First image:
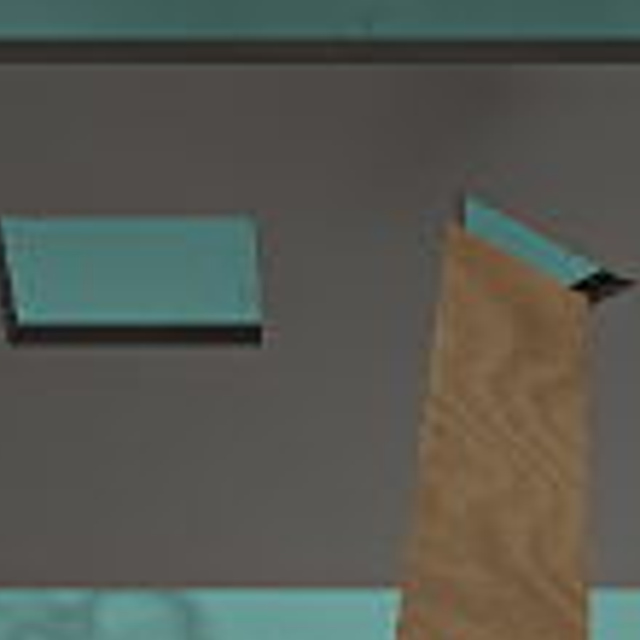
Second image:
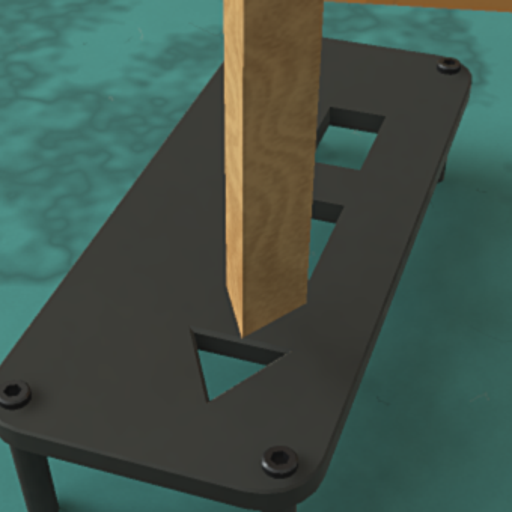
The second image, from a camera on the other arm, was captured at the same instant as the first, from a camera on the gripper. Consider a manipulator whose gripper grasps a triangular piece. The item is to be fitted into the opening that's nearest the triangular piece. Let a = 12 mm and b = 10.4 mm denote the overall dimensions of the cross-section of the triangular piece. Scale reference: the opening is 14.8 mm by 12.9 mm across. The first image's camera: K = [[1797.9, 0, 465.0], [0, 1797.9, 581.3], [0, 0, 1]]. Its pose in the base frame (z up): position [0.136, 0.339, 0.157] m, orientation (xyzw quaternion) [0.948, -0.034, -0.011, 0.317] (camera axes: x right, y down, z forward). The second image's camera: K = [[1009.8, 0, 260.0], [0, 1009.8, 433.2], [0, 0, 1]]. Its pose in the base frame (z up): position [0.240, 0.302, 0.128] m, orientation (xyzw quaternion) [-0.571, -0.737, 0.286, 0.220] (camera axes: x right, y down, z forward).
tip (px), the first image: (495, 294)
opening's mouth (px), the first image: (518, 283)
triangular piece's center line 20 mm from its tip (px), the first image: (484, 435)
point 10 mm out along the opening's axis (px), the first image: (521, 344)
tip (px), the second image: (258, 308)
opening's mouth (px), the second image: (230, 358)
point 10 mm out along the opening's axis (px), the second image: (228, 306)
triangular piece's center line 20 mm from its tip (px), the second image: (260, 183)
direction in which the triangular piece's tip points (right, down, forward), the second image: [-0.01, 0.71, 0.71]
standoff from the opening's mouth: 9.0 mm
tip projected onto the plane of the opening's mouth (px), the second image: (258, 355)
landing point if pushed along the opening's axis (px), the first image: (493, 240)
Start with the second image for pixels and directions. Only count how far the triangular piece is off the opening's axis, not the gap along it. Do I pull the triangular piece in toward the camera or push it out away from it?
Pull it in toward the camera, 0.6 mm.
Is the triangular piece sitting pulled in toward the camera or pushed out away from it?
Pushed out away from the camera, 0.6 mm.
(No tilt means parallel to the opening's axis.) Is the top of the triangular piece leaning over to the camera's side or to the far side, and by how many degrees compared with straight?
To the far side, 3 degrees.
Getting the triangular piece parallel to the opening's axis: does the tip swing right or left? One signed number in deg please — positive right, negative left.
1
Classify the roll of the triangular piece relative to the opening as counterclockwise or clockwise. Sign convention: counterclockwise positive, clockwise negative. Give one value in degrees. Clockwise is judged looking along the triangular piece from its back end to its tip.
0
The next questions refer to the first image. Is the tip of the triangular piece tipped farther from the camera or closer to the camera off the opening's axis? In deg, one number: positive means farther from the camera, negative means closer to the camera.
0
